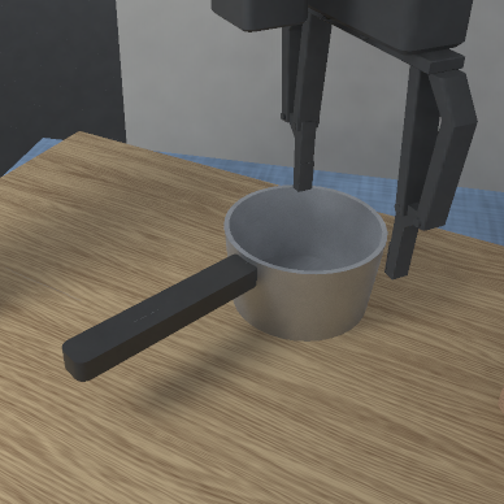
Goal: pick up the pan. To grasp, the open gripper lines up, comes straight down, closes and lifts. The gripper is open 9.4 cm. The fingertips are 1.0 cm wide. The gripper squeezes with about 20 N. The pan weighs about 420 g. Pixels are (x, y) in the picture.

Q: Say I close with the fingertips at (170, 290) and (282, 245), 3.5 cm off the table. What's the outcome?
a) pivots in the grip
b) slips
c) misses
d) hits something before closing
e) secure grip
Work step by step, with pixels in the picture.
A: Way in: clear.
The fingers overlap it by 2.6 cm from their tips.
Width at the pads: 0.9 cm
Once gripped, the pads press on it about 20° from head-on.
Weight: about 420 g
Center of mass: (291, 273), 4.4 cm horizontally from the middle of where it's gripped
That's more twist than the pads can resist.
Answer: a
